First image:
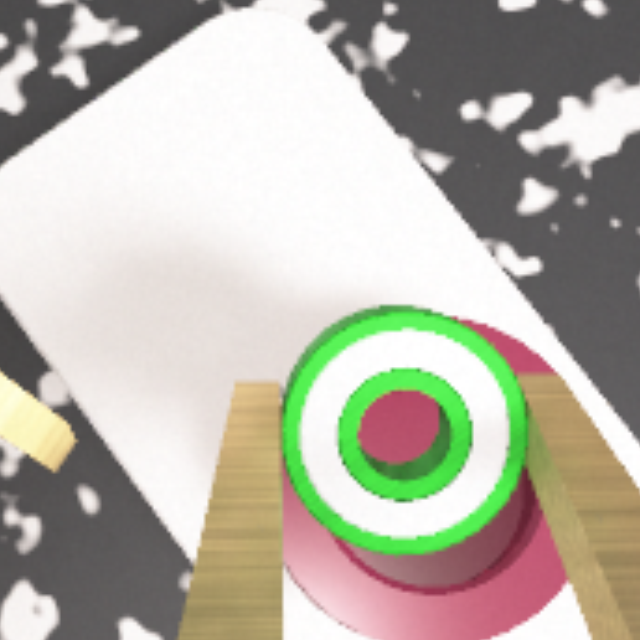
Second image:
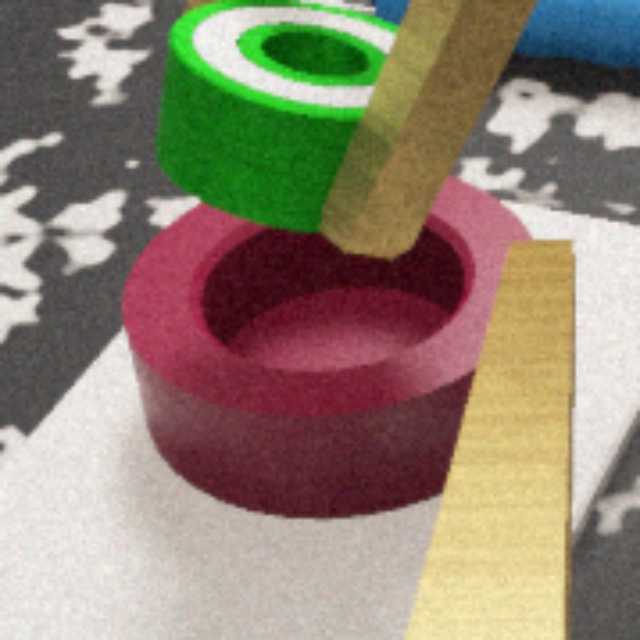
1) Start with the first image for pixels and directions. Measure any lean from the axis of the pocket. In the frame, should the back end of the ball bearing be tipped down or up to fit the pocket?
up

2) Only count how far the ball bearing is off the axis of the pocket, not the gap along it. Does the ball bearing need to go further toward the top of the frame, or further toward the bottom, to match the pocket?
Further toward the bottom

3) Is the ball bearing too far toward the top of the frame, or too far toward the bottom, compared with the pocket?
Too far toward the top

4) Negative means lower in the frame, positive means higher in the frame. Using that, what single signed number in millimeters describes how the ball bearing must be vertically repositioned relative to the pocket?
-4.7 mm

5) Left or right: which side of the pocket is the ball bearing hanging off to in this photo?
left

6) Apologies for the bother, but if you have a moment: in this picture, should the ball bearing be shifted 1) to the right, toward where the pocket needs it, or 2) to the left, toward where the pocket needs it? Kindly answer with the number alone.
1
